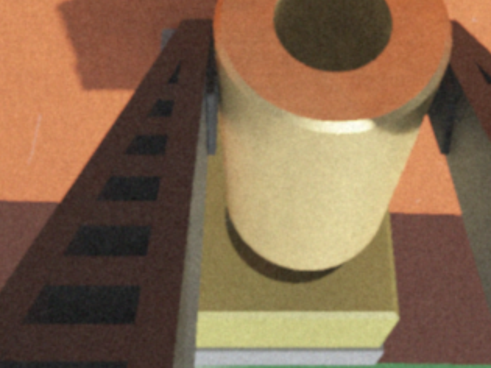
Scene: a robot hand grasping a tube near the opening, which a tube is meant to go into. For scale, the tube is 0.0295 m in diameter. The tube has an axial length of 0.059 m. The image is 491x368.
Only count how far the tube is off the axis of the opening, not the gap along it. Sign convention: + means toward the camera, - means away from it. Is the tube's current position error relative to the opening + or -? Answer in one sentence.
The error is +.

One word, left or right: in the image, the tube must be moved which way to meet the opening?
left

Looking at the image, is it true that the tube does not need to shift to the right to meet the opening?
Yes
